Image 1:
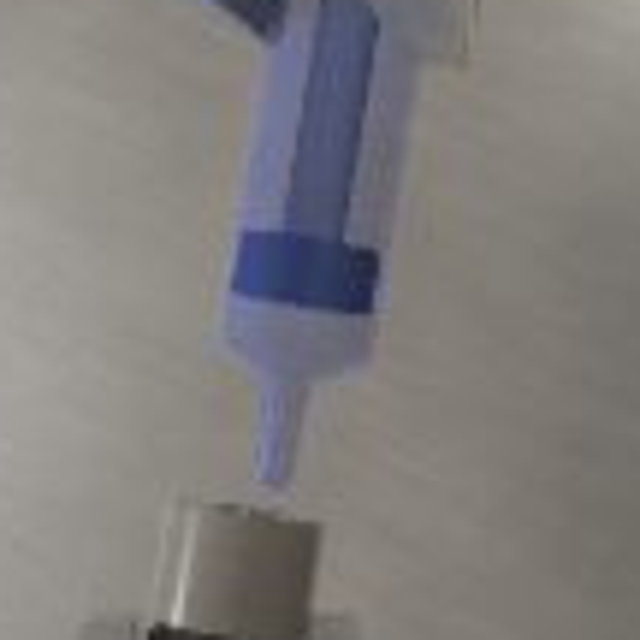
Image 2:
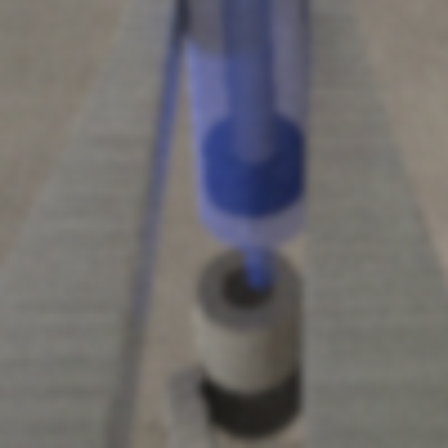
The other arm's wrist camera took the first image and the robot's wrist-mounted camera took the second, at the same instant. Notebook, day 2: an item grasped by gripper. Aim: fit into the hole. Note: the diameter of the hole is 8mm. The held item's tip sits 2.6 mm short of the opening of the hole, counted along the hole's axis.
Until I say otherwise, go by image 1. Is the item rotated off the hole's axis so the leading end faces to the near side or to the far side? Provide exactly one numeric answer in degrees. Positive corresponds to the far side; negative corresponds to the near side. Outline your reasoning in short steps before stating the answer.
If it were straight, the item would be seen about 88° from end-on
It's seen about 88° from end-on
Its tail end leans 88 - 88 = 0°
Answer: 0
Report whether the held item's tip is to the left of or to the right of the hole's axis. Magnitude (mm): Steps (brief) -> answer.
Leading end at [270, 486], hole at [248, 509]
Gap along the axis ≈ 2.6 mm
Pushed straight in, it lands at [266, 512]
Its miss has a component of 18.8 px right
Scale that way ≈ 10.01 px/mm
Offset = 18.8 / 10.01 = 1.9 mm
Answer: right, 1.9 mm
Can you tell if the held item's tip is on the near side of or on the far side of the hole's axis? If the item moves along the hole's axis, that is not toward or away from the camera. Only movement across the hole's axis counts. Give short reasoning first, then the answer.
Image 1: leading end at [270, 486], hole at [248, 509]
Image 2: leading end at [261, 277], hole at [247, 286]
Let g be the gap along the axis, d the offset away from image 1's camera, and s the offset to the right in image 1
s ≈ 1.9 mm
In image 1 it looks 2.5 mm out along the axis: 1.0 g + 0.05 d = 2.5
In image 2 it looks 1.1 mm out along the axis: 0.67 g + 0.73 d + 0.16 s = 1.1
Solving: g = 2.6 mm, d = -1.3 mm
Answer: near side
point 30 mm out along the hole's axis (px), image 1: [297, 216]
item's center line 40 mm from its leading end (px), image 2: [248, 56]
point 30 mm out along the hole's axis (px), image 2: [237, 127]
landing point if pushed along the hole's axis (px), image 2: [262, 290]
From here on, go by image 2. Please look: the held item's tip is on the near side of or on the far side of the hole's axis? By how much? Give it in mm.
near side, 0.9 mm
